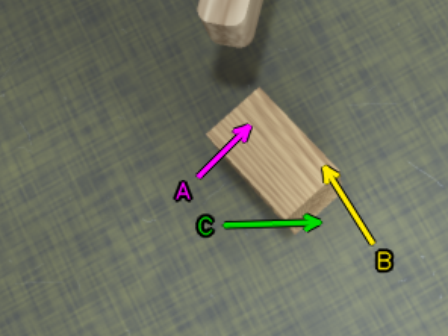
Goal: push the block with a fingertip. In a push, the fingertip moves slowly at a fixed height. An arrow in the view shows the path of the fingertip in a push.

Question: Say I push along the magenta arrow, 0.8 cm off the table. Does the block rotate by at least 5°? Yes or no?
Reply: Yes
